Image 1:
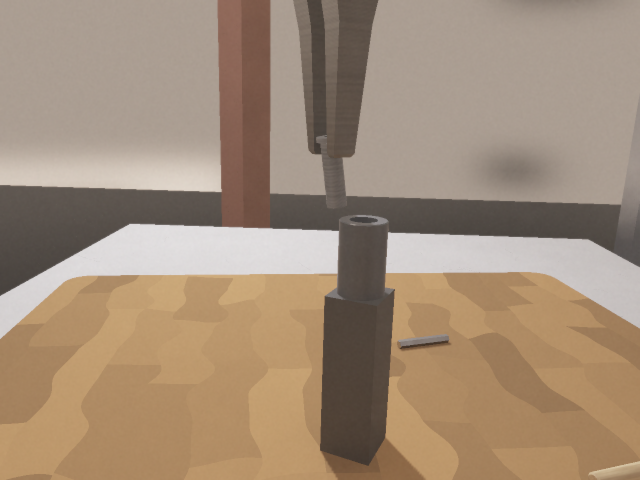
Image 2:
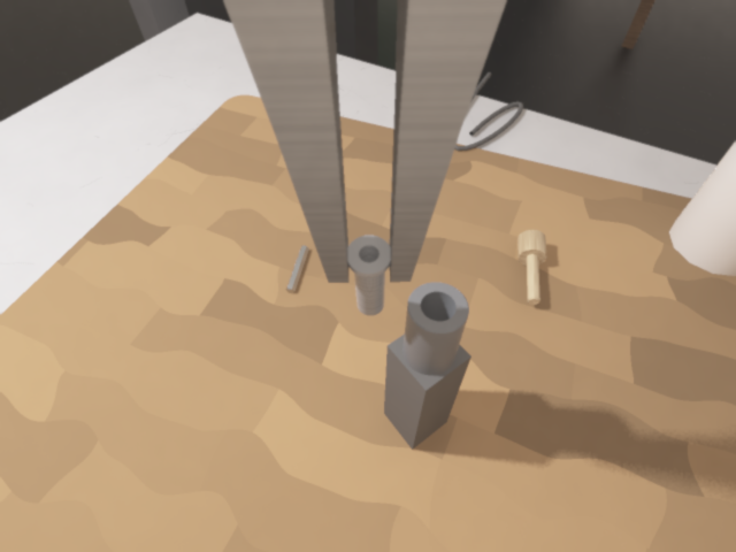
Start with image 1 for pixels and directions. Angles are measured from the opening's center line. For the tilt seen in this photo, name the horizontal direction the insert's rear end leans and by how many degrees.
Left, 7°
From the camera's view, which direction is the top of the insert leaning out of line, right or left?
Left
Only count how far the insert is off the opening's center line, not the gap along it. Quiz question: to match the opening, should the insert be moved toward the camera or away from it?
Toward it
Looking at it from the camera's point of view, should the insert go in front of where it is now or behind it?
front
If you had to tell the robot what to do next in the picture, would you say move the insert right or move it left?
I'd say move it right.
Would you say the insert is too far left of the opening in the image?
Yes
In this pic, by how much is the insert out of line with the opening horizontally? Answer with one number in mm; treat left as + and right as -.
+11.4 mm
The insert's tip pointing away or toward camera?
away
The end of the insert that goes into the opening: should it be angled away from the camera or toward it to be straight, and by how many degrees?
Toward the camera, 4°
